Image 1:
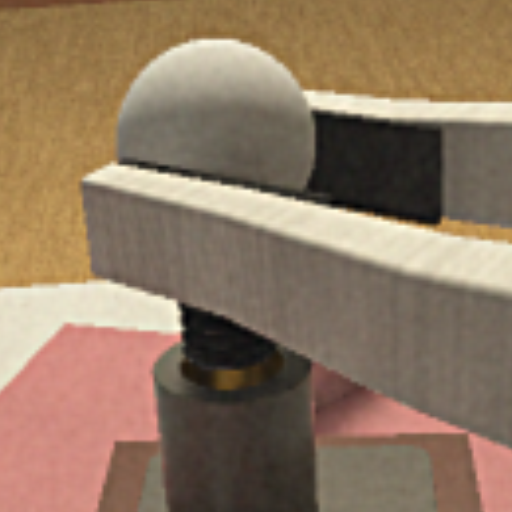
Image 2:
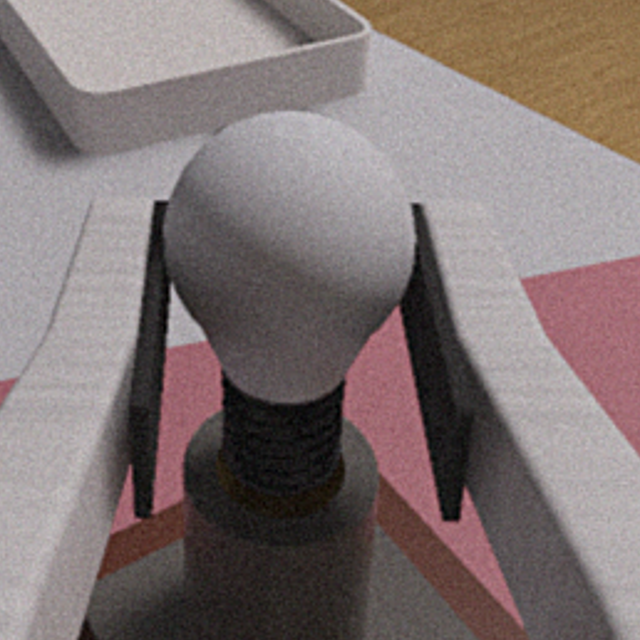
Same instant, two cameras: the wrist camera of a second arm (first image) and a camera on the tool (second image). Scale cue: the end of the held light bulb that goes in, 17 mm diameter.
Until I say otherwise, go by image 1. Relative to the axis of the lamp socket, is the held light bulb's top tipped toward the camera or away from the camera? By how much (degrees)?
0 degrees
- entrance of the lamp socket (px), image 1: [232, 363]
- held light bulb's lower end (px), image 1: [230, 349]
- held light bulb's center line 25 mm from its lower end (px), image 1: [220, 211]
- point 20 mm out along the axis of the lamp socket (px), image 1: [224, 255]
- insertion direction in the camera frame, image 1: [0.06, 0.86, 0.50]
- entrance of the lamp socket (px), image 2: [280, 464]
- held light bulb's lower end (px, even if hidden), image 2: [281, 450]
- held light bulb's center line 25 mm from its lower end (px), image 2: [285, 307]
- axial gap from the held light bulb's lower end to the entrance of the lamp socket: 2.8 mm
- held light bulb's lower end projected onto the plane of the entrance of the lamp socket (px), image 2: [280, 464]
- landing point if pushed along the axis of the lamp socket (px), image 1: [232, 363]
